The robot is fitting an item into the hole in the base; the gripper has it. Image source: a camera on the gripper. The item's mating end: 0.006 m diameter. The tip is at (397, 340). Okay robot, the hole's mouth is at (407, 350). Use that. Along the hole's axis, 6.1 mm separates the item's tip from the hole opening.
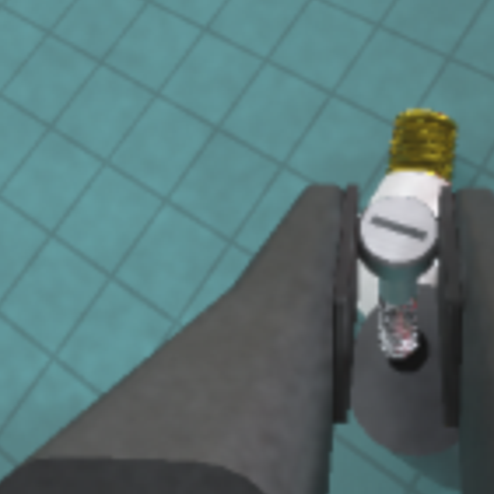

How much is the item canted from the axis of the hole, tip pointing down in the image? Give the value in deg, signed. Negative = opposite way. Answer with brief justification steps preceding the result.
Tip at (397, 340)
30 mm back along its center line: (398, 232)
If it were straight, that would be at (345, 283)
The difference has a component of 51.1 px up in the image
At about 7.35 px/mm, that's 51.1 / 7.35 = 7.0 mm
Its rear end leans asin(7.0 / 30) = 13° that way, so its tip points down in the image
So: 13
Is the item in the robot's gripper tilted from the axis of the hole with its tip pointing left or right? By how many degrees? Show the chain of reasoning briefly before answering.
Tip at (397, 340)
30 mm back along its center line: (398, 232)
If it were straight, that would be at (345, 283)
The difference has a component of 50.9 px right
At about 7.31 px/mm, that's 50.9 / 7.31 = 7.0 mm
Its rear end leans asin(7.0 / 30) = 13° that way, so its tip points left
So: 13° left
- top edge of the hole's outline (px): (406, 327)
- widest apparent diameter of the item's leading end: 37 px
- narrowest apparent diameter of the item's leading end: 35 px
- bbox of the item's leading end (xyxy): [378, 323, 415, 358]
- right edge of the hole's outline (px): (429, 348)
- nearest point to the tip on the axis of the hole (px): (398, 340)
